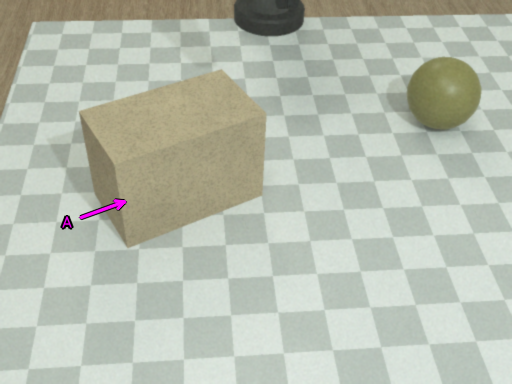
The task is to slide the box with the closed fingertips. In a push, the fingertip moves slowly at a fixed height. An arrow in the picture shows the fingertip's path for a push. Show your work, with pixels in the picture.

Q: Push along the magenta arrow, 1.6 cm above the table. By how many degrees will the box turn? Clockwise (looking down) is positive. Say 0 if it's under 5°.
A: Center of mass: (176, 155)
Path: (81, 217) to (124, 201)
Looking along the push, its line passes 0.1 cm right of the center of mass.
That leaves almost no lever to turn it.
Answer: 0
